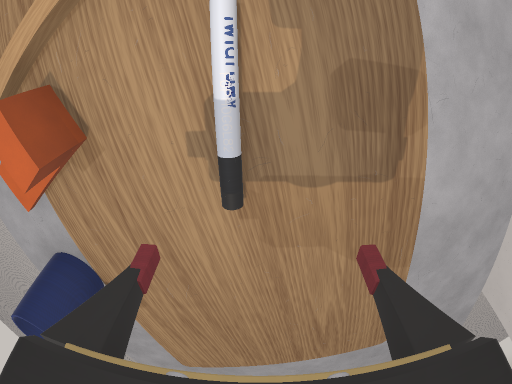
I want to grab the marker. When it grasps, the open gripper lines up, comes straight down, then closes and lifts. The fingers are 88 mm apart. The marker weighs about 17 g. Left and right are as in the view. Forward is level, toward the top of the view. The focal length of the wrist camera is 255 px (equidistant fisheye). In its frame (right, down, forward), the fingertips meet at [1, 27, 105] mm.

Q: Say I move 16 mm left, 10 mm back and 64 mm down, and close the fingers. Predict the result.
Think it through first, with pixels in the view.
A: Open fingertips: [170, 196] and [301, 197]
Their height above the table: 25 mm
Way in: clear.
Between the pads: nothing. They close 9 mm short of it.
Answer: The fingers miss it, and close on air.

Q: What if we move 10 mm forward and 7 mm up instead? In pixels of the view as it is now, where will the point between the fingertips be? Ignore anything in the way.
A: [258, 249]

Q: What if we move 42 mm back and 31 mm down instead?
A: [258, 269]
